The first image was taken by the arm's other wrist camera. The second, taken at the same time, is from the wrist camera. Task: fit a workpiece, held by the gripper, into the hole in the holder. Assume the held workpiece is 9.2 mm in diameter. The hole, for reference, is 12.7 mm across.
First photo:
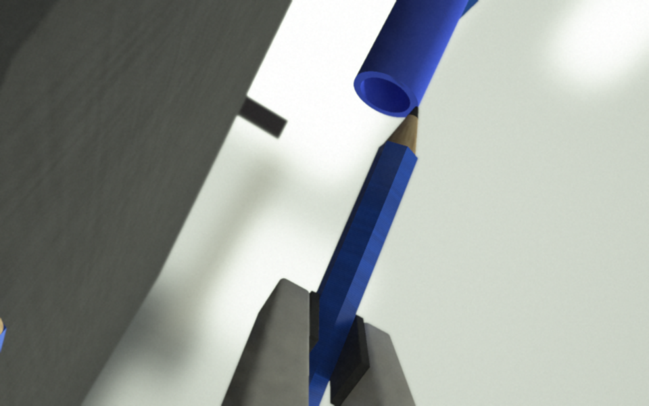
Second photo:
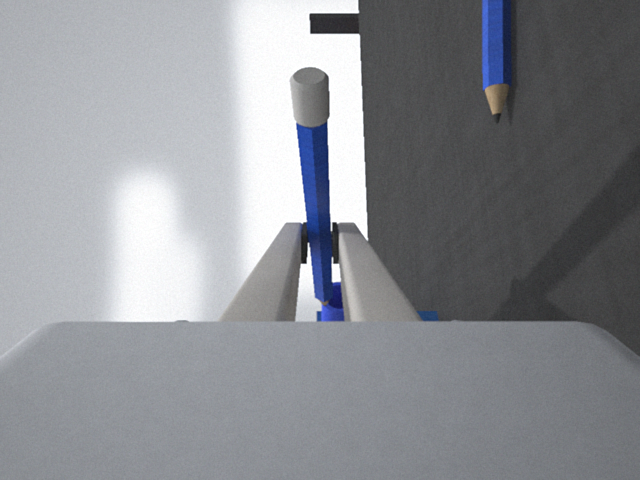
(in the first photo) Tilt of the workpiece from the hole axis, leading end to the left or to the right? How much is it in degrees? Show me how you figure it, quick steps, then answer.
Leading end at (416, 107)
50 mm back along its center line: (331, 312)
If it were straight, that would be at (323, 308)
The difference has a component of 10.0 px to the right
At about 5.09 px/mm, that's 10.0 / 5.09 = 2.0 mm
Its tail end leans asin(2.0 / 50) = 2° that way, so its leading end points to the left
=> 2 deg left
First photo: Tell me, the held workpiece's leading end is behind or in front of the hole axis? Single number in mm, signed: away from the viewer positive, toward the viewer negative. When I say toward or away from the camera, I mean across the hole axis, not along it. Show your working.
The first photo: leading end at (416, 107), hole at (385, 95)
The second photo: leading end at (324, 305), hole at (338, 296)
Let g be the gap along the axis, d the offset away from the first photo's camera, and s the offset to the right in the first photo
s ≈ 7.8 mm
In the first photo it looks -0.8 mm out along the axis: 0.85 g + 0.53 d - 0.02 s = -0.8
In the second photo it looks -4.7 mm out along the axis: 0.46 g + 0.84 d - 0.29 s = -4.7
Solving: g = 1.6 mm, d = -3.8 mm
=> -3.8
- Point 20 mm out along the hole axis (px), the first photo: (350, 165)
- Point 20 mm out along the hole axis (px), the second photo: (340, 275)
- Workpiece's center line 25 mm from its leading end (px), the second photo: (322, 278)
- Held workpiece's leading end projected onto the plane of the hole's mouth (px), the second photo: (324, 307)
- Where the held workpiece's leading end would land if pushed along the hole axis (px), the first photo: (419, 102)
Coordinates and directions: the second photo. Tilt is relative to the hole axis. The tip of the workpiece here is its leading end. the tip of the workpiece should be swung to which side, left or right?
left
